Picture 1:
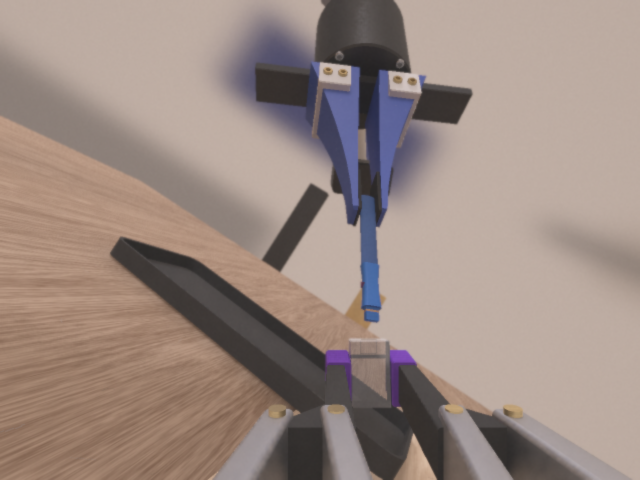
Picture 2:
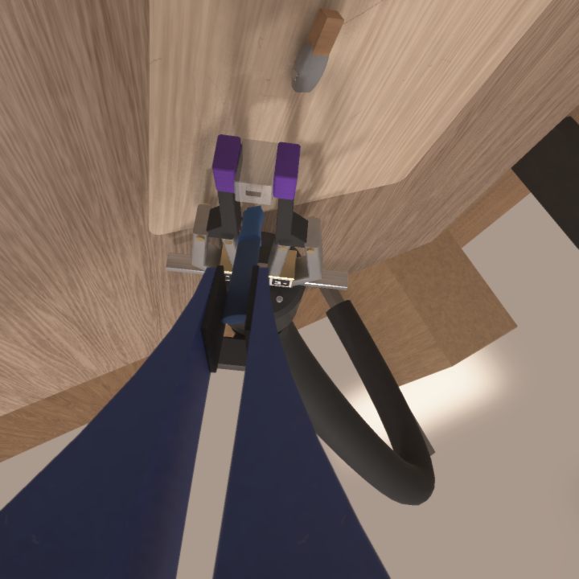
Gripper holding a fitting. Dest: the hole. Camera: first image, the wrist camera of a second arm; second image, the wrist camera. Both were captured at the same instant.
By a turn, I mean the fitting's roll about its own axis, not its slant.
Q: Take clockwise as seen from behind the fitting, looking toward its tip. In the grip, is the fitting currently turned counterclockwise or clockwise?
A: counterclockwise
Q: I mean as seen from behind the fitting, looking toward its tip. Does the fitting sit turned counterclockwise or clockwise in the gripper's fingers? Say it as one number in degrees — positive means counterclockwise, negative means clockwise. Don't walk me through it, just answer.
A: 10.6
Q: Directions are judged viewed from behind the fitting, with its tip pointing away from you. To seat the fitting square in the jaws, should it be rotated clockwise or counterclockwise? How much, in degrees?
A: 10.6° clockwise
